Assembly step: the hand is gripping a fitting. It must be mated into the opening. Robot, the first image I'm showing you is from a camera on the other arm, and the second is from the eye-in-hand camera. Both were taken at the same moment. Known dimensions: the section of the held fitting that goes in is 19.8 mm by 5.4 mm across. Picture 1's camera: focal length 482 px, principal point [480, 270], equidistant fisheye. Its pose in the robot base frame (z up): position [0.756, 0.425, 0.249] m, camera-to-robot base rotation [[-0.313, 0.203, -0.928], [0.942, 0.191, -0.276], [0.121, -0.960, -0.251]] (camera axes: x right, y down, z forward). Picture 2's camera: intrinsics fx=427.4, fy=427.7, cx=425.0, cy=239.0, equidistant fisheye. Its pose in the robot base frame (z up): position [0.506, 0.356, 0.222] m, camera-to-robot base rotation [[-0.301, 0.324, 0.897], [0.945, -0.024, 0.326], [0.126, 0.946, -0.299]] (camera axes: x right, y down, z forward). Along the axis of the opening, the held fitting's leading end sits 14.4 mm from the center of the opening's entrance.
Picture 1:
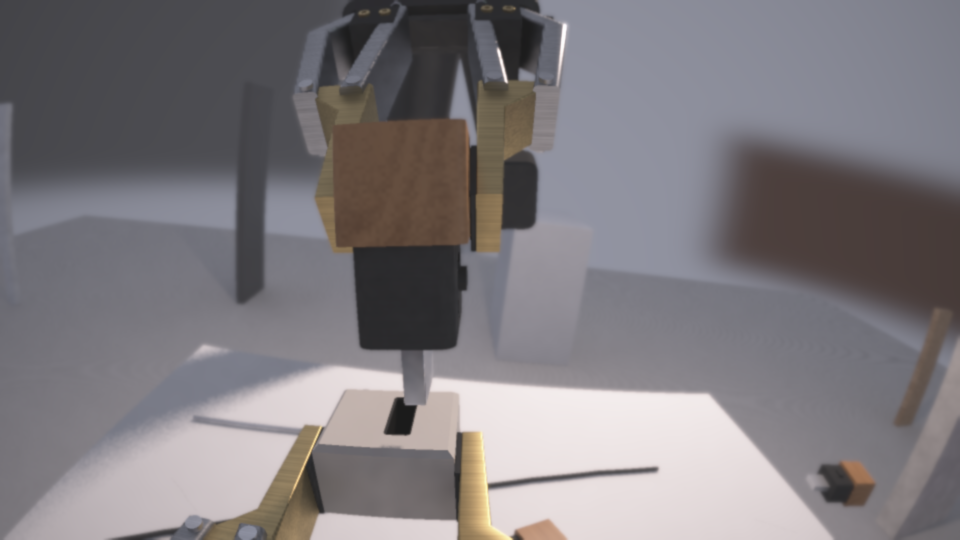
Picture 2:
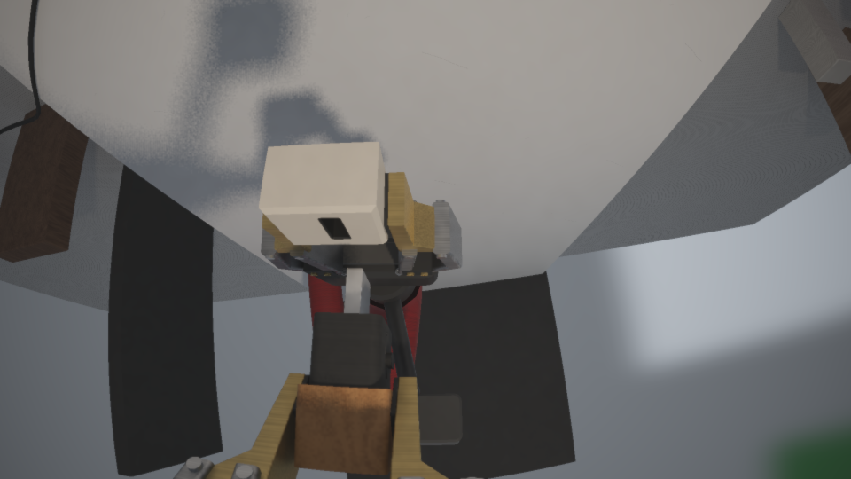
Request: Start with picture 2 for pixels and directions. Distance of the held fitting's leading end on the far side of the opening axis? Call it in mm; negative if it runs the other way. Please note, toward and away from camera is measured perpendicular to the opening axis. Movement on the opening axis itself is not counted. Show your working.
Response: Picture 2: tip at [359, 276], opening at [335, 229]
Picture 1: tip at [420, 389], opening at [402, 414]
Let g be the gap along the axis, d the offset away from picture 2's camera, and s the offset to the right in picture 2
s ≈ 9.3 mm
In picture 2 it looks 16.4 mm out along the axis: 0.94 g + 0.33 d - 0.01 s = 16.4
In picture 1 it looks 6.3 mm out along the axis: 0.86 g - 0.48 d - 0.19 s = 6.3
Solving: g = 14.4 mm, d = 9.0 mm
Answer: 9.0
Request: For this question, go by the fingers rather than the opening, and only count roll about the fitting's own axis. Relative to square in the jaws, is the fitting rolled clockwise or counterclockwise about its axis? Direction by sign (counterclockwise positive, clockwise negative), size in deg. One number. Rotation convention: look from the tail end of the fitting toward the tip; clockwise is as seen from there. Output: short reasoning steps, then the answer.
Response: Across its tip, its midline runs from [352, 276] to [366, 277]
Square in the fingers, that would run from [352, 276] to [366, 277]
So it's rolled about 0°
Answer: 0
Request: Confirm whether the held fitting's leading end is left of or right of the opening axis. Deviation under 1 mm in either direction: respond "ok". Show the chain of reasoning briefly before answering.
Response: Tip at [359, 276], opening at [335, 229]
Gap along the axis ≈ 14.4 mm
Pushed straight in, it lands at [360, 238]
Its miss has a component of 25.9 px right
Scale that way ≈ 2.79 px/mm
Offset = 25.9 / 2.79 = 9.3 mm
Answer: right
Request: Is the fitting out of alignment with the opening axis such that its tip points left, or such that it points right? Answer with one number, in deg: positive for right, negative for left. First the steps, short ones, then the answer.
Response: Tip at [359, 276]
50 mm back along its center line: [352, 418]
If it were straight, that would be at [356, 418]
The difference has a component of 4.7 px left
At about 2.96 px/mm, that's 4.7 / 2.96 = 1.6 mm
Its tail end leans asin(1.6 / 50) = 2° that way, so its tip points right
Answer: 2
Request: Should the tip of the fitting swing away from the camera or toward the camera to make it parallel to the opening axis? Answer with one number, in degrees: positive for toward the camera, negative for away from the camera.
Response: 4
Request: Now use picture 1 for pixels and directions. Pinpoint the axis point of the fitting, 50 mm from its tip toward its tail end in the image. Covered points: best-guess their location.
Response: [411, 195]
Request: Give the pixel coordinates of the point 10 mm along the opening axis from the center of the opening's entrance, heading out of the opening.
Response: [399, 385]
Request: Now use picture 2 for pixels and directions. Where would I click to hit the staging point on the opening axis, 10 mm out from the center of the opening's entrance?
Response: [333, 257]
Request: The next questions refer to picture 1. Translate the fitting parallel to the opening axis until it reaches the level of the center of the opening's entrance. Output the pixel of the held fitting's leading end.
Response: [422, 435]
